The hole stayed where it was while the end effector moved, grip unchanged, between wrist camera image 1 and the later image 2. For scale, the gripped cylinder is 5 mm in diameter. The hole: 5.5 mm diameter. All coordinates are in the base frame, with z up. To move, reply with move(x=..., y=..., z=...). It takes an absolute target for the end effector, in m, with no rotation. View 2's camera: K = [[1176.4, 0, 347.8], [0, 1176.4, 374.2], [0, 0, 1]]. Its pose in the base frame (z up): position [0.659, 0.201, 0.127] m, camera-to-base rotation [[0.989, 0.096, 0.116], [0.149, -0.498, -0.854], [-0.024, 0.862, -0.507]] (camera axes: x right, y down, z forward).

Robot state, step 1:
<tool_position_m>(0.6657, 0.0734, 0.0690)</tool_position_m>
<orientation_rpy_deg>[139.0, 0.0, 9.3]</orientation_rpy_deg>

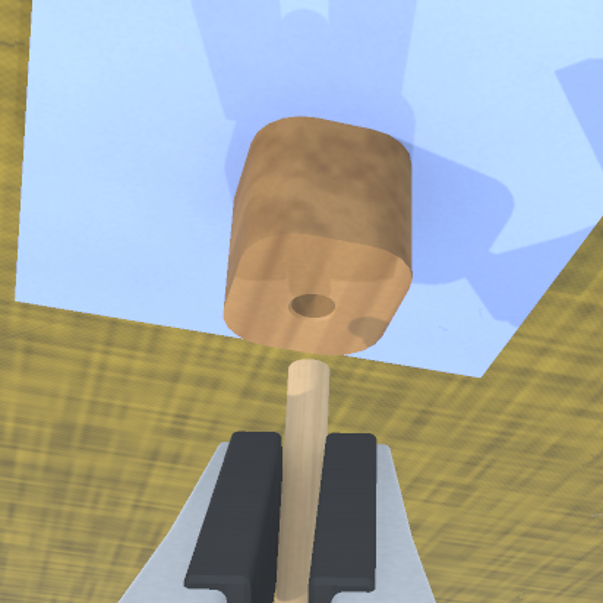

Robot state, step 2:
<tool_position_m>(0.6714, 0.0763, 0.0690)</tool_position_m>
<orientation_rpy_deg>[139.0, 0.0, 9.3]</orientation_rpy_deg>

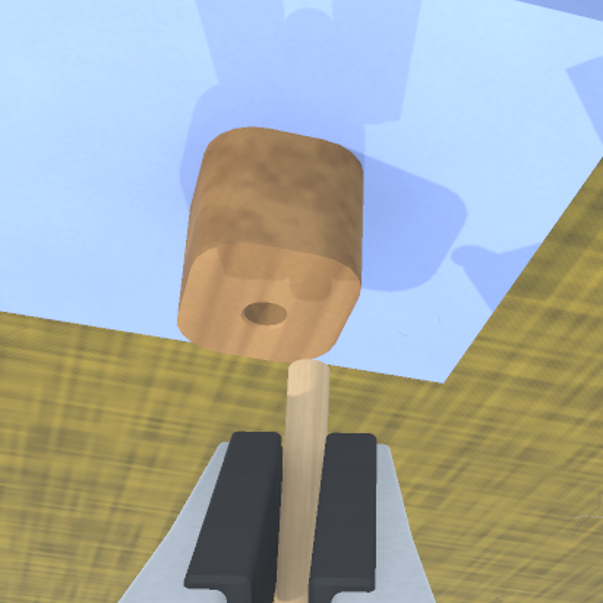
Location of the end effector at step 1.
(0.6657, 0.0734, 0.0690)
